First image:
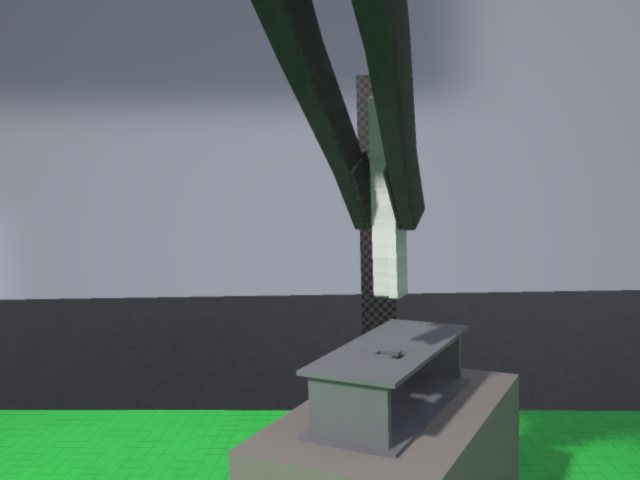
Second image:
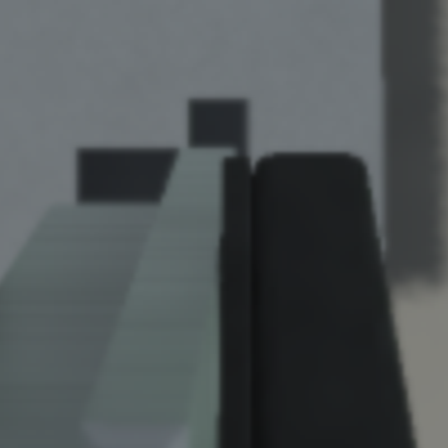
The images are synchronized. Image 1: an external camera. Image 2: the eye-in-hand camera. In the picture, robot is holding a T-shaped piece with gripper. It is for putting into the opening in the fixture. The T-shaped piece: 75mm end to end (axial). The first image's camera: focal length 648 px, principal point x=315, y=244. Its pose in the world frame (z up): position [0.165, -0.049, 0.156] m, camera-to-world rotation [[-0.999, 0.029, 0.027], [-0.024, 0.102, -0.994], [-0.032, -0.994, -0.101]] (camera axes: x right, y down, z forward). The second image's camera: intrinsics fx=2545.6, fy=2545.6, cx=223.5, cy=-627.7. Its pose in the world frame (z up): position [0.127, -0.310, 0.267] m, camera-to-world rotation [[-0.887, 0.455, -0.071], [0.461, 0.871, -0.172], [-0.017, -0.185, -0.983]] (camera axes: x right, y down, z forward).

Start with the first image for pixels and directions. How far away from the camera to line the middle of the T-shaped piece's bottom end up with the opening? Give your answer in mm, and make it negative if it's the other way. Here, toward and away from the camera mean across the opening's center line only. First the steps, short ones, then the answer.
Leading end at x=389, y=296, opening at x=391, y=353
Gap along the axis ≈ 22.2 mm
Pushed straight in, it lands at x=390, y=353
Its miss has a component of 0.2 px toward the camera
Scale that way ≈ 0.71 px/mm
Offset = 0.2 / 0.71 = 0.3 mm
Answer: 0.3
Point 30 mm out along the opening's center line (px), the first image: x=389, y=276
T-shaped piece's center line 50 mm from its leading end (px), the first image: x=385, y=164
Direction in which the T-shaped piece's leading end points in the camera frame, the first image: [0.04, 0.99, 0.10]
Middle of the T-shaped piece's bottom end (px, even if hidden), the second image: x=143, y=242
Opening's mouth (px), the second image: x=162, y=187
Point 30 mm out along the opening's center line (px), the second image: x=140, y=256
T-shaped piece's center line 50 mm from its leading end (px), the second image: x=74, y=432
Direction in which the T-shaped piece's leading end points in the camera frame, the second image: [0.02, 0.19, 0.98]
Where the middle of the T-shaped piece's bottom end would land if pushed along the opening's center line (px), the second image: x=159, y=192
